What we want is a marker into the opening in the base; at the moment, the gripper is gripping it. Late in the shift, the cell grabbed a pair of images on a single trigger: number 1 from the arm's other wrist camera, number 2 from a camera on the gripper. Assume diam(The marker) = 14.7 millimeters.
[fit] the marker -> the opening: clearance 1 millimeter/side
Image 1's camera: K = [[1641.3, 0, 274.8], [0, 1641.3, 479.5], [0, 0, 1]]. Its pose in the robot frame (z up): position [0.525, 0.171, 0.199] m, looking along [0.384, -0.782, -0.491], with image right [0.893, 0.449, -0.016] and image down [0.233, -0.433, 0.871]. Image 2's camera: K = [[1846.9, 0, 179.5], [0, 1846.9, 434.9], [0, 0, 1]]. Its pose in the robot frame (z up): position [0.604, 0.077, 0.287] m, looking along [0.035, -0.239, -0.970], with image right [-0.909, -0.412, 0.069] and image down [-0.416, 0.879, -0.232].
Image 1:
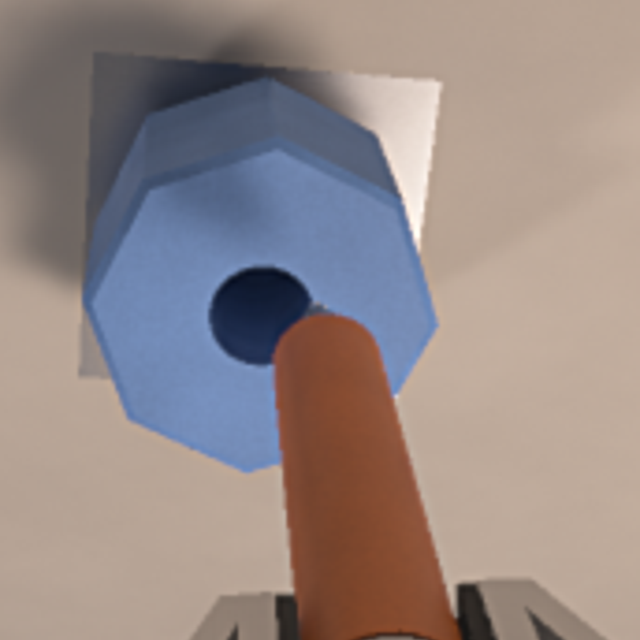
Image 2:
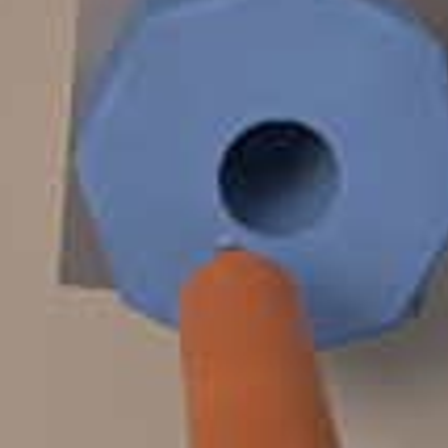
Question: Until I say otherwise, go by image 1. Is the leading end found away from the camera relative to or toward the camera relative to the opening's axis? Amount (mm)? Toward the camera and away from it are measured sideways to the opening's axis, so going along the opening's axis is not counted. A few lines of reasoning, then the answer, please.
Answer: Image 1: leading end at (316, 306), opening at (262, 316)
Image 2: leading end at (226, 242), opening at (278, 178)
Let g be the gap along the axis, d the offset away from image 1's camera, and s the offset to the right in image 1
s ≈ 8.4 mm
In image 1 it looks -0.7 mm out along the axis: 0.35 g + 0.93 d - 0.04 s = -0.7
In image 2 it looks 5.8 mm out along the axis: 0.24 g - 0.96 d - 0.16 s = 5.8
Solving: g = 11.3 mm, d = -4.6 mm
So: Toward, 4.6 mm
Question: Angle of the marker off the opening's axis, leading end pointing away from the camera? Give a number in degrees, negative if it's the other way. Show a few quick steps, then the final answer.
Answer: If it were straight, the marker would be seen about 21° from end-on
It's seen about 18° from end-on
Its rear end leans 21 - 18 = 3° toward the camera, so its leading end points away from the camera
So: 3
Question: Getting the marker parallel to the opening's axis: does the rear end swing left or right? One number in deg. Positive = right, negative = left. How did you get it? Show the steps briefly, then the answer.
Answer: Leading end at (316, 306)
50 mm back along its center line: (339, 431)
If it were straight, that would be at (343, 449)
The difference has a component of 2.0 px left
At about 8.27 px/mm, that's 2.0 / 8.27 = 0.2 mm
Its rear end leans asin(0.2 / 50) = 0° that way
So: 0
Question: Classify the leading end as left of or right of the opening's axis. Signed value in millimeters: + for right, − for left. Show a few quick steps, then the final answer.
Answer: Leading end at (316, 306), opening at (262, 316)
Gap along the axis ≈ 11.4 mm
Pushed straight in, it lands at (311, 280)
Its miss has a component of 54.0 px right
Scale that way ≈ 6.43 px/mm
Offset = 54.0 / 6.43 = 8.4 mm
So: 8.4
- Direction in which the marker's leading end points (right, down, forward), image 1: [-0.03, -0.40, 0.92]
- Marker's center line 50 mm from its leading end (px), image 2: (252, 384)
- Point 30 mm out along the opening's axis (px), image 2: (296, 235)
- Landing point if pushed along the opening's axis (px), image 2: (222, 220)
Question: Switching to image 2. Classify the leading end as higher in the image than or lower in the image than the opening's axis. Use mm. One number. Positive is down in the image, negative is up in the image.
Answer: 5.9
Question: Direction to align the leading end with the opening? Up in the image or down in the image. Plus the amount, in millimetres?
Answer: Up, 5.9 mm
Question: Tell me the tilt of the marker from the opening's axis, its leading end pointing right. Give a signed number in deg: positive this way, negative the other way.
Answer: -1
